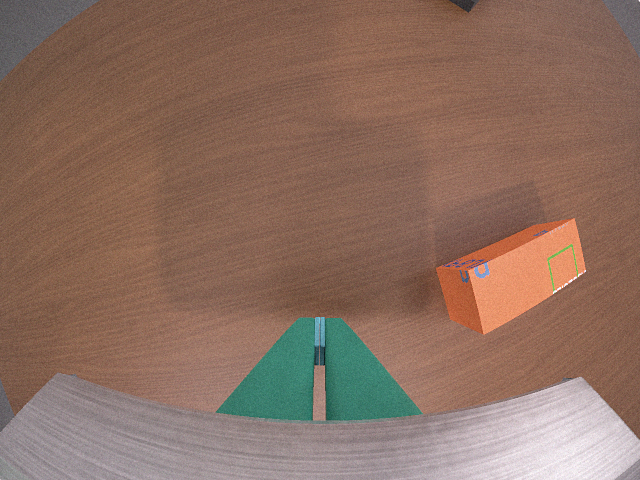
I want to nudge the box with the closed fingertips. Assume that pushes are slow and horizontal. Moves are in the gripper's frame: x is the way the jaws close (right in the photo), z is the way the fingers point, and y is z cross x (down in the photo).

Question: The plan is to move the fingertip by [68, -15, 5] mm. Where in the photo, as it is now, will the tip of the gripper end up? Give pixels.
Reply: [468, 286]

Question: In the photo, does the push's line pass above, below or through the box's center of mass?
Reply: Through it

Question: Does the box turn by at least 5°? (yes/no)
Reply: no

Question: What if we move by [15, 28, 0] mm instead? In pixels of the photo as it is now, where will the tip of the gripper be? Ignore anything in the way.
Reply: [350, 374]
